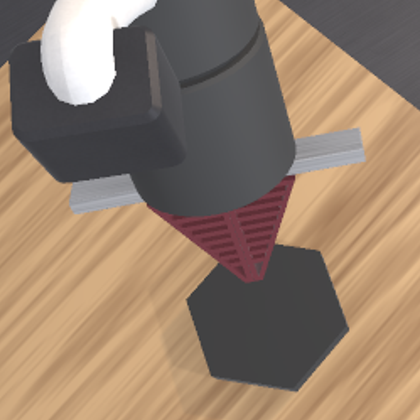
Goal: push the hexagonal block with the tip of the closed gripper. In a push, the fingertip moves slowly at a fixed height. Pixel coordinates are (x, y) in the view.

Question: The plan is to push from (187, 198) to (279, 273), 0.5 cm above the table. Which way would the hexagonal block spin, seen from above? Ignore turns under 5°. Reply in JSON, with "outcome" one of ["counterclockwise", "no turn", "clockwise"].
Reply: {"outcome": "clockwise"}
